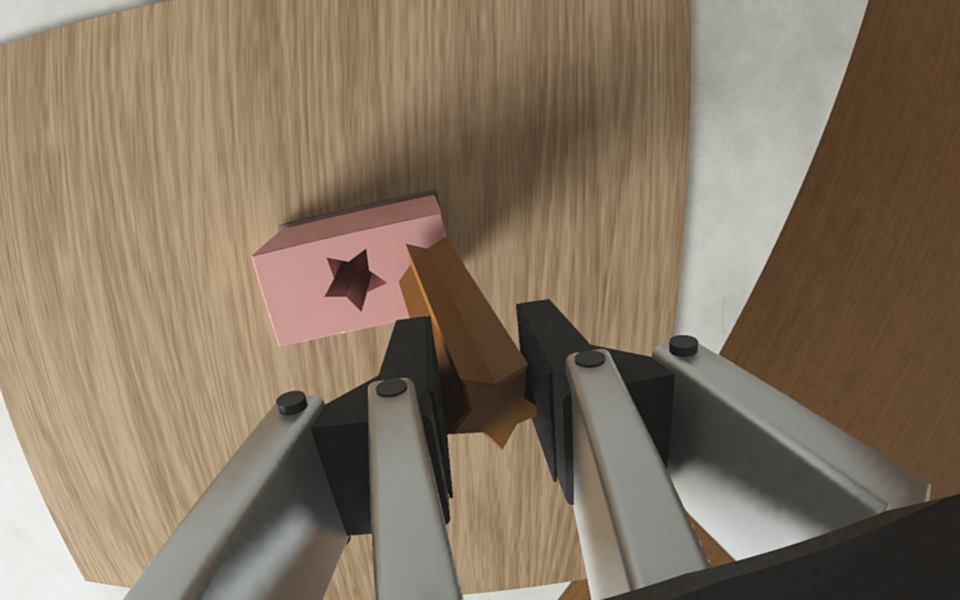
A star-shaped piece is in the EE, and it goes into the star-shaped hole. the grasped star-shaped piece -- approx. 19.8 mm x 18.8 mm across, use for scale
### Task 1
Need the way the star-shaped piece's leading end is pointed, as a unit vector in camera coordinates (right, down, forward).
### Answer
[-0.26, -0.40, 0.88]

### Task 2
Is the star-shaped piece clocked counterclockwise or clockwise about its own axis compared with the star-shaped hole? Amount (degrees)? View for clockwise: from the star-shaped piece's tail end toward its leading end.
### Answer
Clockwise, 4°

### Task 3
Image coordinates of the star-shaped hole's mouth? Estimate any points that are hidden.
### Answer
(352,279)

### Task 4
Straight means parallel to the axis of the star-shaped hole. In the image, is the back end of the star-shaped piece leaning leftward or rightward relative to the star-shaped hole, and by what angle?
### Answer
Rightward, 8°

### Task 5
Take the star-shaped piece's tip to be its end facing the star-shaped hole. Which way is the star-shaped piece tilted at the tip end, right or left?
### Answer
Left

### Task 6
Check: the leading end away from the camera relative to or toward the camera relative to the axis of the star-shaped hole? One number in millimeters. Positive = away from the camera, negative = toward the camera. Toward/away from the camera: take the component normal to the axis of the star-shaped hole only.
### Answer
-7.4

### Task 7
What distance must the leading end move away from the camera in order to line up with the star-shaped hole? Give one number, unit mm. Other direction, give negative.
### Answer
+7.4

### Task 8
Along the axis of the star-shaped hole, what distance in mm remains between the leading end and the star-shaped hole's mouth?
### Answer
1.5 mm

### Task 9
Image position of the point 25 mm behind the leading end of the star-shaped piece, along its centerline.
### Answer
(444,299)

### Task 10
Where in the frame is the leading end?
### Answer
(428,265)

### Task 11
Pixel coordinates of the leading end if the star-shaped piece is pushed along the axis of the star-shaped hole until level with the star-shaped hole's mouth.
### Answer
(428,264)

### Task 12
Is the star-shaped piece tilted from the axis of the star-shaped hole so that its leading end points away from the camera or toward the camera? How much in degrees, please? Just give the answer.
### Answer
Toward, 5°

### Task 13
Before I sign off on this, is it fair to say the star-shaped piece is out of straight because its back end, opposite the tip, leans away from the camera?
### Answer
Yes
